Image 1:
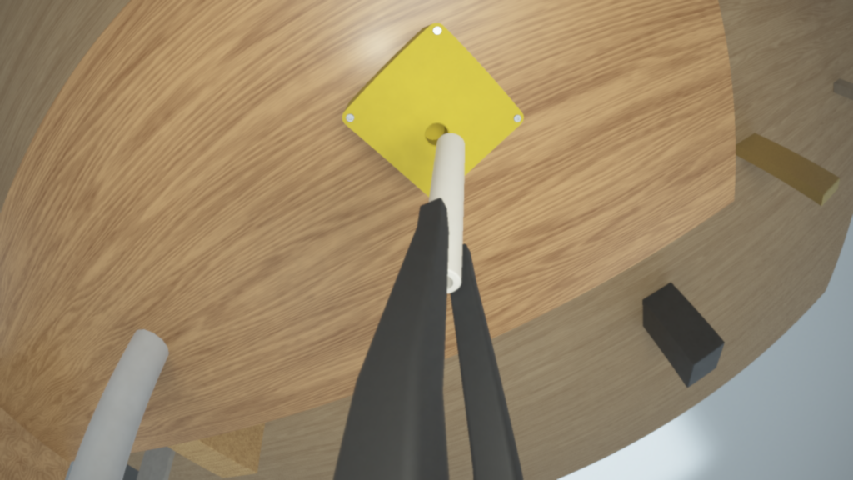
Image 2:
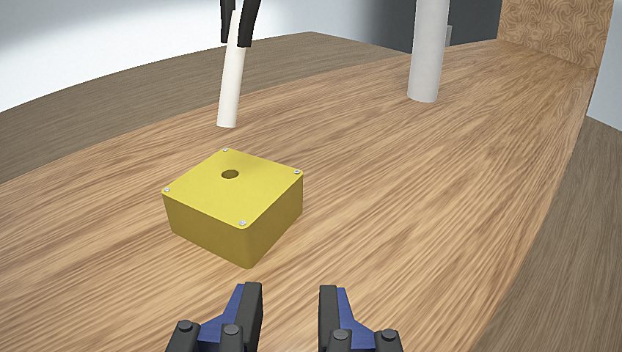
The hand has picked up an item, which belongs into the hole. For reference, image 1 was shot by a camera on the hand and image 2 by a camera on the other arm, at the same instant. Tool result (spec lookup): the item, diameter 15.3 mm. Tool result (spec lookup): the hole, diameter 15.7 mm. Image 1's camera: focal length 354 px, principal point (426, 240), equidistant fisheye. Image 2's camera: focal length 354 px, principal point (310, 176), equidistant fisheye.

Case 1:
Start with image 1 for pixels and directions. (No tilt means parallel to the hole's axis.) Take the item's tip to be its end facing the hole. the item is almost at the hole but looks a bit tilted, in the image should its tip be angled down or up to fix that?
its tip should be angled down.
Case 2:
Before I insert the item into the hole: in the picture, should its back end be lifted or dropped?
Lifted
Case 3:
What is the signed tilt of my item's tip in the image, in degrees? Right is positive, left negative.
13°
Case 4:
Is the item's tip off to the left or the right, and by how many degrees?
The right, 13°
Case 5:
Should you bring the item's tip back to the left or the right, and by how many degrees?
The left, 13°
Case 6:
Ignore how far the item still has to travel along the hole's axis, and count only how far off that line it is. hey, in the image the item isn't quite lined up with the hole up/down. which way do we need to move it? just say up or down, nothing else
down
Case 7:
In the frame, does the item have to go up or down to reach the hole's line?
It has to go down in the frame.
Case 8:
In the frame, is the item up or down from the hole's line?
It's up from the line in the frame.
